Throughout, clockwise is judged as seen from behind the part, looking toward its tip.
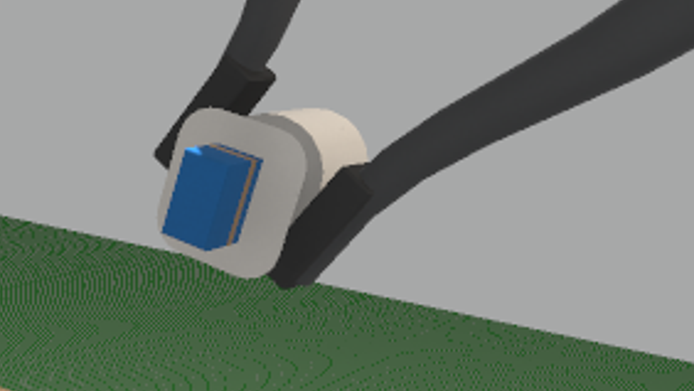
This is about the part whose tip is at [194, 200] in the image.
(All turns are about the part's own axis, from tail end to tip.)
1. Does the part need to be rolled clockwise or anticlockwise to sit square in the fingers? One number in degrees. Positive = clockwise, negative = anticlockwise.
-23
